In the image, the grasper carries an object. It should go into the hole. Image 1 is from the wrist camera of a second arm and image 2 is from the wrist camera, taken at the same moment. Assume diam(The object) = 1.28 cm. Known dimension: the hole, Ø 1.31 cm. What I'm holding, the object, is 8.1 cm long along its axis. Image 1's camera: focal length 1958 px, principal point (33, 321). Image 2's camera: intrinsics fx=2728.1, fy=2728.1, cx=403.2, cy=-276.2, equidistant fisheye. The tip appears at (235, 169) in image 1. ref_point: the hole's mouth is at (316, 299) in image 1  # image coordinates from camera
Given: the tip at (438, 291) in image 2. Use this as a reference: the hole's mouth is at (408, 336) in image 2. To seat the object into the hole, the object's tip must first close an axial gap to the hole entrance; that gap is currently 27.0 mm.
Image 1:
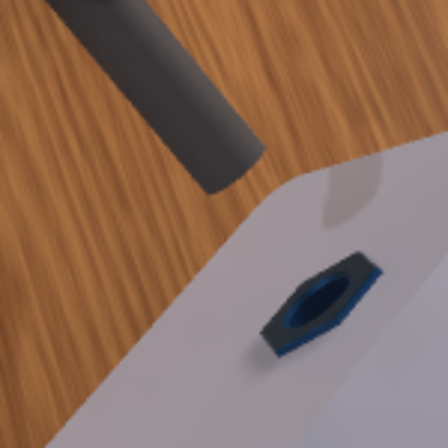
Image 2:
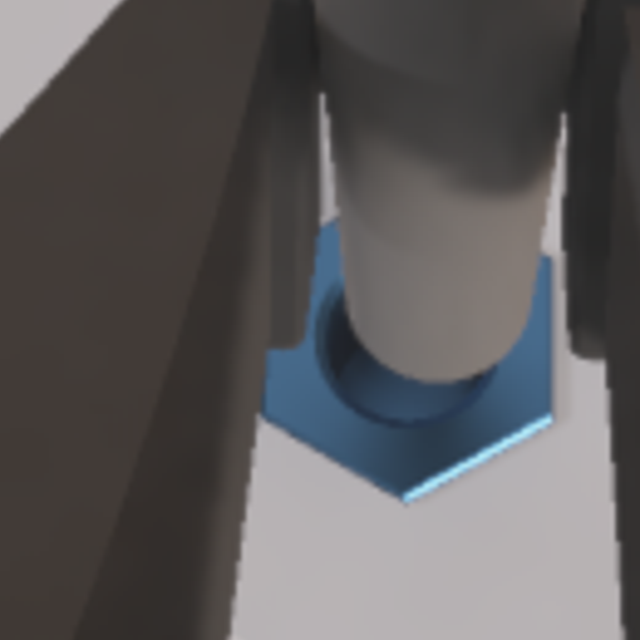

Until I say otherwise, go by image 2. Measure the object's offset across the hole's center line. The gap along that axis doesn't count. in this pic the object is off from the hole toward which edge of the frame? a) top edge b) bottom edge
b
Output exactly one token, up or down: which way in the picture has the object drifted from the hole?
down
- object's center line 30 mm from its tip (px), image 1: (123, 34)
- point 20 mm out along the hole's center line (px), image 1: (245, 213)
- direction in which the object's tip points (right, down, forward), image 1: [0.64, 0.73, 0.24]
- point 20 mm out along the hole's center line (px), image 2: (407, 276)
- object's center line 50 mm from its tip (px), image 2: (446, 66)
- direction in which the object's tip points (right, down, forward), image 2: [0.00, 0.43, 0.90]
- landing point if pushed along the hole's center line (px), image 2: (436, 369)
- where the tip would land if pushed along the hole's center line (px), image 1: (331, 286)
